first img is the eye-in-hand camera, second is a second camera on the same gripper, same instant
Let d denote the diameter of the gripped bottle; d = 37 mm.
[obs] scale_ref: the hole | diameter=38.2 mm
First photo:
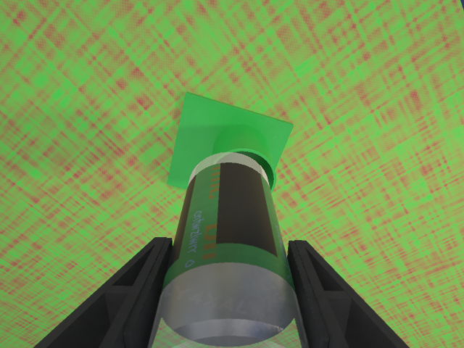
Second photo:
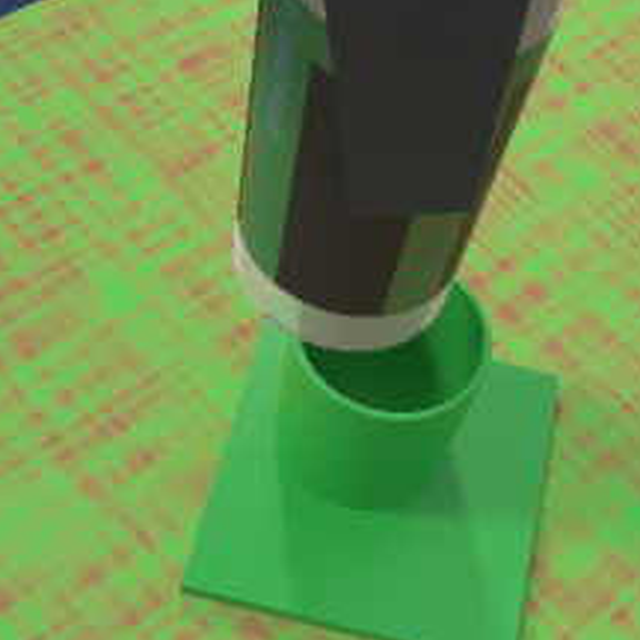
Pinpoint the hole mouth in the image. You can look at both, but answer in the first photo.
(241, 180)
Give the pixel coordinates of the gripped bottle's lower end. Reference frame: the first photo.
(228, 185)
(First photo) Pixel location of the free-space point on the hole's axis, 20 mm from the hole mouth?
(242, 199)
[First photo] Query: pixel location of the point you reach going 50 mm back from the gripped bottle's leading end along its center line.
(228, 274)
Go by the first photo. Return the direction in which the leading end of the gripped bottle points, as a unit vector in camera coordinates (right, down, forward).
[-0.01, -0.50, 0.86]
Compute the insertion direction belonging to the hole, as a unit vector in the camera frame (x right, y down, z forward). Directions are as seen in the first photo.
[0.01, -0.48, 0.88]
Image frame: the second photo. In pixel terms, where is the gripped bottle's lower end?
(342, 266)
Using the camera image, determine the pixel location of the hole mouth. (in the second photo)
(393, 330)
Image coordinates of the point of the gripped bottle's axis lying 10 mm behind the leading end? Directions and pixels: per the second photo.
(351, 228)
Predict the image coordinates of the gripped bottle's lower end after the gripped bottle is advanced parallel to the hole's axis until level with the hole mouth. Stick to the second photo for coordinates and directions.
(322, 359)
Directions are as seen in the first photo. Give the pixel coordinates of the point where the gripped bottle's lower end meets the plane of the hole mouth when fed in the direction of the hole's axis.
(229, 158)
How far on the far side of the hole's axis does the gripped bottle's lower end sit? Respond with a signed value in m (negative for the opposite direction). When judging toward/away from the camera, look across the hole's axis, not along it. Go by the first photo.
-0.0146
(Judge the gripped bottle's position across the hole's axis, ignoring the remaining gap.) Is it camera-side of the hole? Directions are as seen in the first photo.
Yes.
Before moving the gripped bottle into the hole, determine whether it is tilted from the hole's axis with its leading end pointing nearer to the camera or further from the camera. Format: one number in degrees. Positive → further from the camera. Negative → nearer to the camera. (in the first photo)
-2
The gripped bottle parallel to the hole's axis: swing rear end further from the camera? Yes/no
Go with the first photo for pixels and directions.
No
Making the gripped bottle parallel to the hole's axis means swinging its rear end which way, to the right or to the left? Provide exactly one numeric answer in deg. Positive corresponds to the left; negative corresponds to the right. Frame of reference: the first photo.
1
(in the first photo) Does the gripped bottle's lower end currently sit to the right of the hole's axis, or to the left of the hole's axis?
Left
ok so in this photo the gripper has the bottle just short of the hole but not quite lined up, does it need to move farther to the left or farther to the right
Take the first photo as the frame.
farther to the right
